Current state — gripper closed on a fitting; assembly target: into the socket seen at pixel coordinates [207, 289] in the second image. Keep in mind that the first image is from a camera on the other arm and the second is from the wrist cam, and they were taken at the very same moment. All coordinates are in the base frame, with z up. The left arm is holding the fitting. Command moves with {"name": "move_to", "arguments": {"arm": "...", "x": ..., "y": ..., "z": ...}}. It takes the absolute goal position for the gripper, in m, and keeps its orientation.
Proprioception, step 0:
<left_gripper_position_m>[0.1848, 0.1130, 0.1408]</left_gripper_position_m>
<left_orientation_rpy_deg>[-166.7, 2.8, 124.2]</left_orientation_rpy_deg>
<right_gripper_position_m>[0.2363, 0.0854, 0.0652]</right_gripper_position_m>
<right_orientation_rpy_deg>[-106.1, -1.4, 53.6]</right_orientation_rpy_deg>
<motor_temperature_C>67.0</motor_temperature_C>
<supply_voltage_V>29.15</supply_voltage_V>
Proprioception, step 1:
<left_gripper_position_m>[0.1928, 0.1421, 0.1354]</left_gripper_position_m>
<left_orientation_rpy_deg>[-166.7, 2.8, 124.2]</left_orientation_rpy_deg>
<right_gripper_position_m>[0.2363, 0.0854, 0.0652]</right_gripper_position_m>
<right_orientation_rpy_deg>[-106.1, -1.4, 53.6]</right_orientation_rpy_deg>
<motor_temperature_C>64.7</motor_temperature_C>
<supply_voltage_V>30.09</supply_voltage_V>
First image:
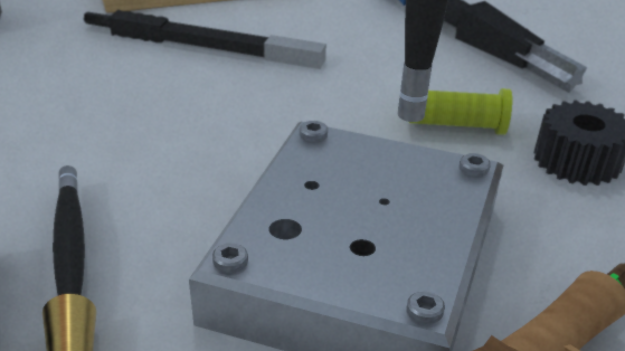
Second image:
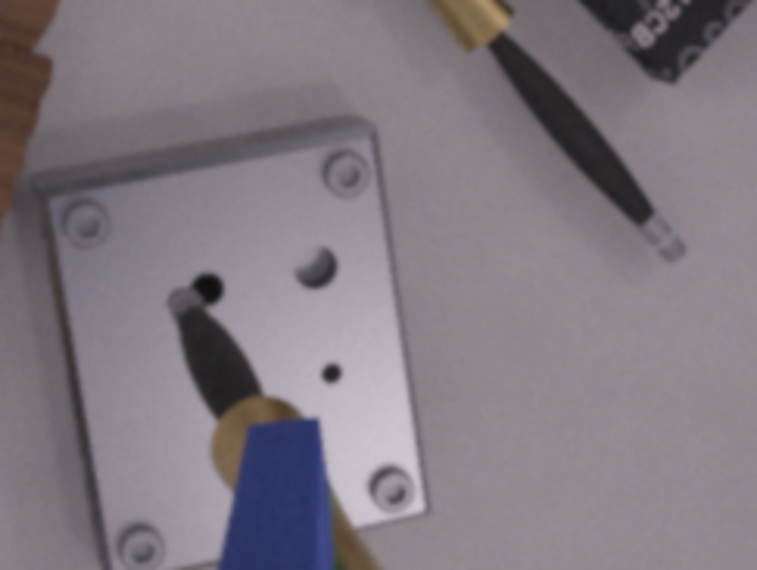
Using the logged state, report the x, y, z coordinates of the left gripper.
[0.1928, 0.1421, 0.1354]
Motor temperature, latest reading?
64.7 C
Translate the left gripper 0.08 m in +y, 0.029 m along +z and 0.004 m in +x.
{"name": "move_to", "arguments": {"arm": "left", "x": 0.1968, "y": 0.2221, "z": 0.1644}}
